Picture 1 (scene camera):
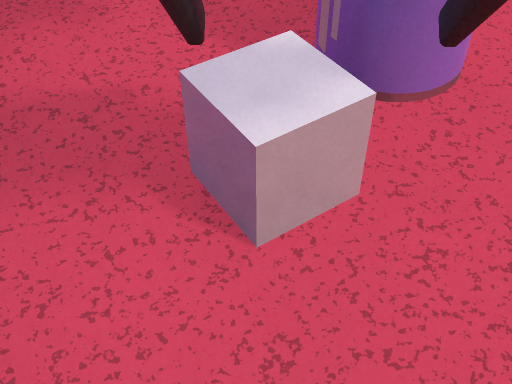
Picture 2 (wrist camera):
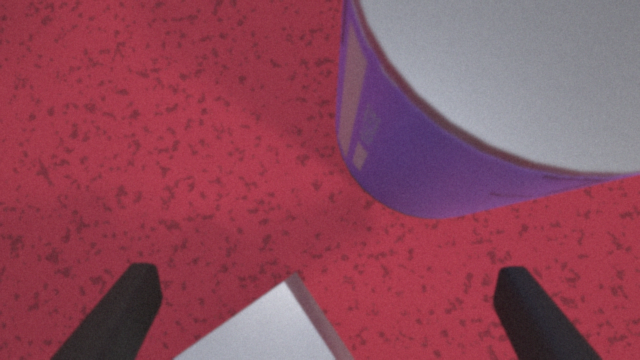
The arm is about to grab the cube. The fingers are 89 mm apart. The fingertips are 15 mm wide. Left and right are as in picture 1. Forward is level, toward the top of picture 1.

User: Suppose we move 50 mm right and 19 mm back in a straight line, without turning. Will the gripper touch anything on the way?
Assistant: Yes
